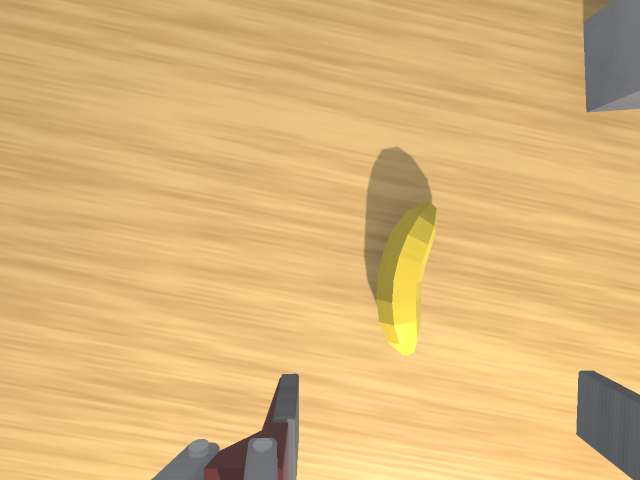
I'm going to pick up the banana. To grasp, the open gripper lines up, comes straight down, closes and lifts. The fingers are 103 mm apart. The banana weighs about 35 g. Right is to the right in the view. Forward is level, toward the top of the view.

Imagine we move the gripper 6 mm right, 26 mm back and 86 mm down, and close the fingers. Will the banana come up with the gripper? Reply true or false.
false

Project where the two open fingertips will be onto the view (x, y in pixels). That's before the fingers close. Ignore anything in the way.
(313, 372) and (475, 370)
